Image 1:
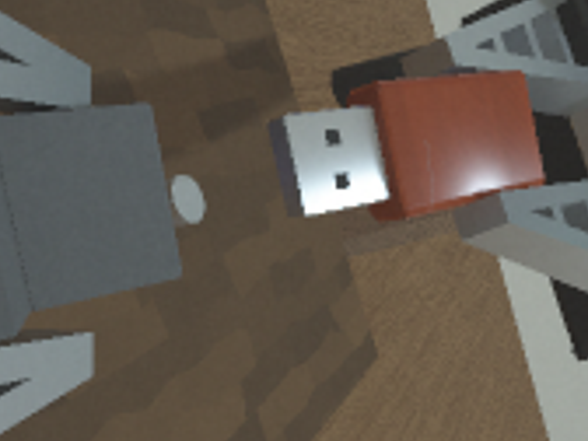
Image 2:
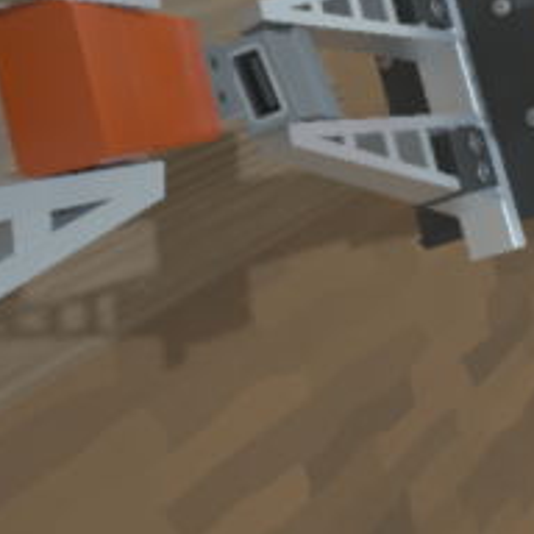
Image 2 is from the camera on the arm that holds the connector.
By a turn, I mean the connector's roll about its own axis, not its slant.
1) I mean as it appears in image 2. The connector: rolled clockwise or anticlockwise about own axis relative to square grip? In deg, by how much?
12 deg anticlockwise
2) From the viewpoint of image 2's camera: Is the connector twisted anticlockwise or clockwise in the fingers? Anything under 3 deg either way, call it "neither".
anticlockwise
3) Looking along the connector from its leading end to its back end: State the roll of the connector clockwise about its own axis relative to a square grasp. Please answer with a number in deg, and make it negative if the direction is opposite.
+12
